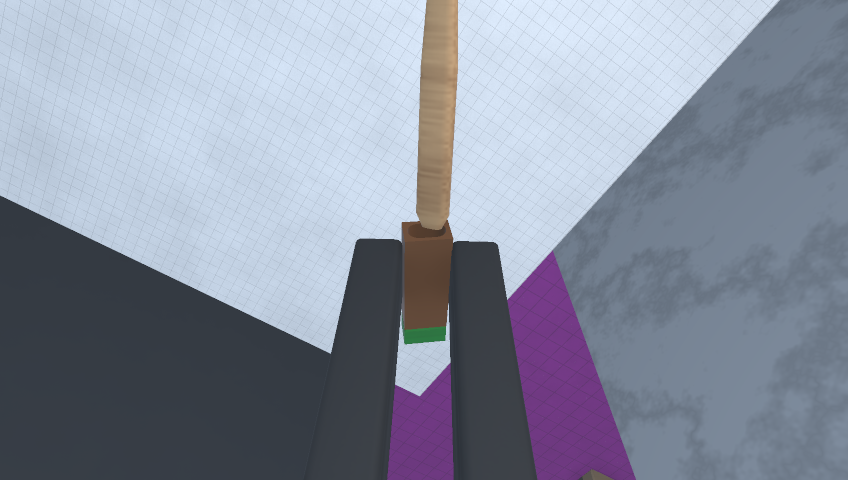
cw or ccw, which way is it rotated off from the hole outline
cw

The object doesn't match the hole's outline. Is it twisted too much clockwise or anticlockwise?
clockwise

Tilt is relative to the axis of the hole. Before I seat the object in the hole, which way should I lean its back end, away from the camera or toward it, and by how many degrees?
Toward the camera, by 15 degrees.

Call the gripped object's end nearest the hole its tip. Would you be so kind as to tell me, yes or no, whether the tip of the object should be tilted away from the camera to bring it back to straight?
Yes

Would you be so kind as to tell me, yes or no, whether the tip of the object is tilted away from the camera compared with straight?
No

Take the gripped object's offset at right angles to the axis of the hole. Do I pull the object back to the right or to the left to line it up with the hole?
left
